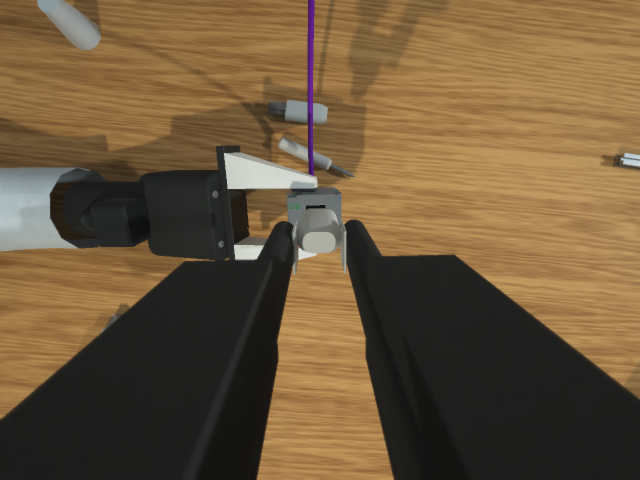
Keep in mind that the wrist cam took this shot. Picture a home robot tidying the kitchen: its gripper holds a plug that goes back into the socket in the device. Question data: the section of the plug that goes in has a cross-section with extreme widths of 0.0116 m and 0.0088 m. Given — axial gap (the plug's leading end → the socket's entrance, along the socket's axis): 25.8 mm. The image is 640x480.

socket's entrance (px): (315, 211)
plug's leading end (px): (318, 214)
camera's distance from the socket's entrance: 19.5 cm
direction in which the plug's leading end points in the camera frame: [-0.01, -0.29, 0.96]
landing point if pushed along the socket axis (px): (316, 205)
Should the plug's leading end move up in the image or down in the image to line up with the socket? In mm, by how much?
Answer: down, 3.3 mm
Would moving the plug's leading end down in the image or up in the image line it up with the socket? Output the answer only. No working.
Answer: down
